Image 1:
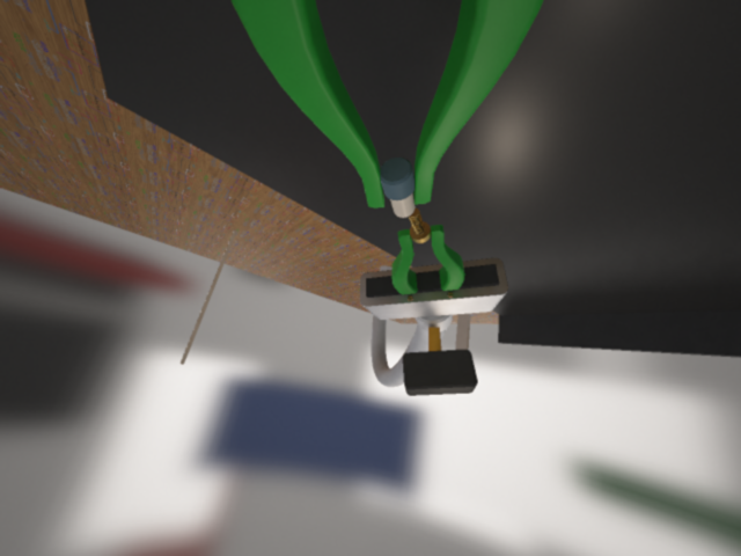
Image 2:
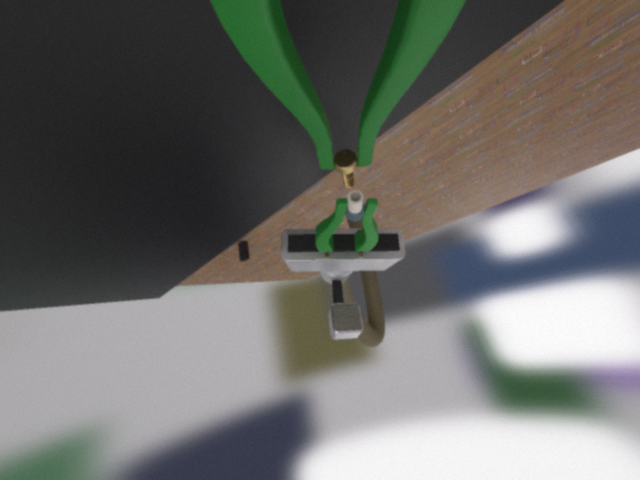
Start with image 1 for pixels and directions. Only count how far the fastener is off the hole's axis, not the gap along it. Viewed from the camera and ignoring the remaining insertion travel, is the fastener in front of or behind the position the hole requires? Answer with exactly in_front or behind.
behind
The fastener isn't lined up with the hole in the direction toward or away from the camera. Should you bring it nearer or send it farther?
Nearer
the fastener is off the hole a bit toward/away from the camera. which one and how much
away, 3.1 mm
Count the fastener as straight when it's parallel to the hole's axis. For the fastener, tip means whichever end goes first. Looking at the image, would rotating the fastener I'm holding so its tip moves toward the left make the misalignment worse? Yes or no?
Yes
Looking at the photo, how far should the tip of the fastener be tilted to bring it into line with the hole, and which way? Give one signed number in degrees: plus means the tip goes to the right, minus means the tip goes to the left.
5°
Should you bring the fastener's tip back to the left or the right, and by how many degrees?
The right, 5°
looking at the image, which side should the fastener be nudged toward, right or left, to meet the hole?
left
